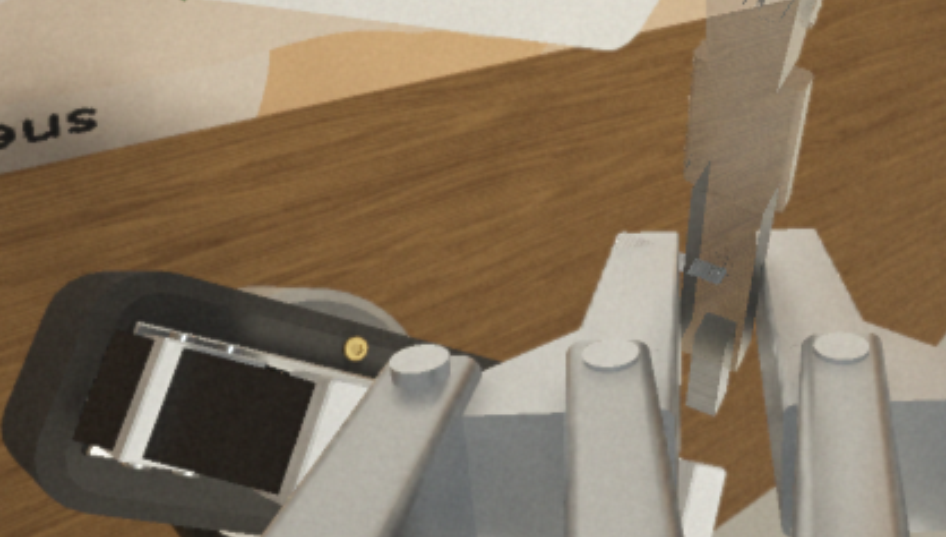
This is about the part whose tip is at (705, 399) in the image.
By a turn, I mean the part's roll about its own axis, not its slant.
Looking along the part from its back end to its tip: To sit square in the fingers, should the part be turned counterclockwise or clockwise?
Counterclockwise
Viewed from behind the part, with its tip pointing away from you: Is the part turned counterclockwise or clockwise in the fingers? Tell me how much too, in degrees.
24 deg clockwise
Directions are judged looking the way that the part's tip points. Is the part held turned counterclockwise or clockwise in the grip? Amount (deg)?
24 deg clockwise
